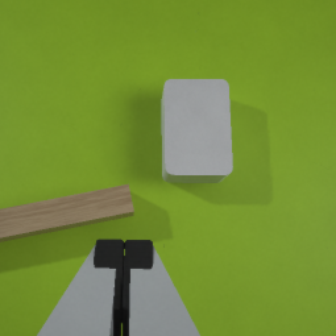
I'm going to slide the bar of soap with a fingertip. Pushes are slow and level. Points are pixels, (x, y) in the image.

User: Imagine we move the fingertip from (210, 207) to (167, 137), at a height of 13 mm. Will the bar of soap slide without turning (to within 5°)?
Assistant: No
